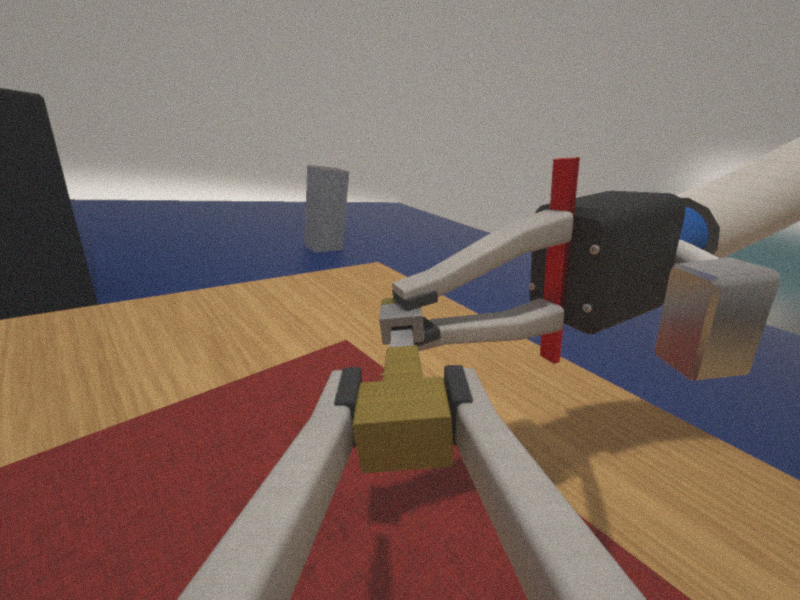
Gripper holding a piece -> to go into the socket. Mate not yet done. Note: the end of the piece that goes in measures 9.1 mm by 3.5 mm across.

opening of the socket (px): (402, 330)
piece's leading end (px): (402, 333)
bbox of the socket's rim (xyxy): [390, 325, 412, 335]
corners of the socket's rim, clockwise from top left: (390, 327), (412, 325), (412, 333), (391, 335)
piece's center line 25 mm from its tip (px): (402, 367)
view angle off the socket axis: 29°
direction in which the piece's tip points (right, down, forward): [-0.01, -0.40, 0.92]
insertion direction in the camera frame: [-0.01, -0.40, 0.92]
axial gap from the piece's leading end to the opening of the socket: 8.0 mm
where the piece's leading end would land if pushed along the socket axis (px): (401, 325)
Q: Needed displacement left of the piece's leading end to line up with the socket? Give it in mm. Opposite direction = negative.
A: 0.0
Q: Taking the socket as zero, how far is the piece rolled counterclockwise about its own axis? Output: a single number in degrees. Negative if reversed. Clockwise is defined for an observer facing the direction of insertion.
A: 0
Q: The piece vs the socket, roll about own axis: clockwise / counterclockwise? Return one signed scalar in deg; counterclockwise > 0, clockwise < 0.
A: 0
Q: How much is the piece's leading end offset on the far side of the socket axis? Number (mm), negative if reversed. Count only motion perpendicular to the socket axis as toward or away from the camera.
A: -2.8
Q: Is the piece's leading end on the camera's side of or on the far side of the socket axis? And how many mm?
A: 2.8 mm to the camera's side
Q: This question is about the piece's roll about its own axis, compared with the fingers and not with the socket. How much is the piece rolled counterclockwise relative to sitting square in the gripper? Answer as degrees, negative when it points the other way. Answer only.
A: 4
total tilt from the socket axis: 0°
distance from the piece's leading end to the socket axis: 2.8 mm
